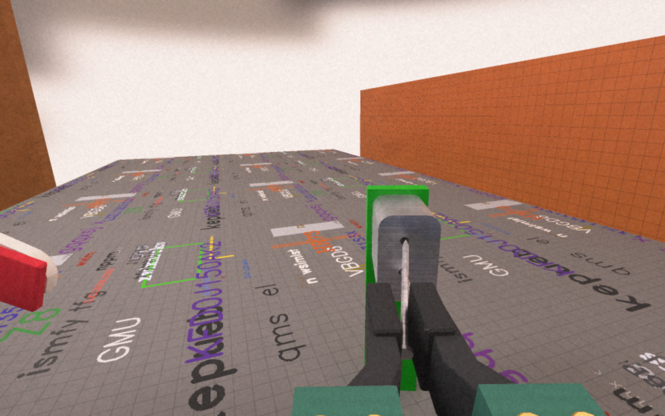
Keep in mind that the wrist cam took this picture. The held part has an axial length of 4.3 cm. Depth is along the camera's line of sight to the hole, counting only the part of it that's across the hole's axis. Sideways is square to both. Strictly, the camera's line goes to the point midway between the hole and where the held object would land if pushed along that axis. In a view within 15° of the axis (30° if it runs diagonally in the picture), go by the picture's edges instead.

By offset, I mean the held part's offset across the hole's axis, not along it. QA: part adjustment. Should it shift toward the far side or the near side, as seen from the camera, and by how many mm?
Far side, 1.1 mm

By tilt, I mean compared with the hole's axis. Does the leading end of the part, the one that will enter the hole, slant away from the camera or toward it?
toward

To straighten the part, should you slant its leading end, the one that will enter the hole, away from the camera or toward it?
away

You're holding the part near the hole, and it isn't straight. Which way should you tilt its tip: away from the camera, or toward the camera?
away

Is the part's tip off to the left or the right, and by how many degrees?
The right, 15°

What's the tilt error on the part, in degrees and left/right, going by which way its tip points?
15° right

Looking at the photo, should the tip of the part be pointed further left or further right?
It should be pointed further left.
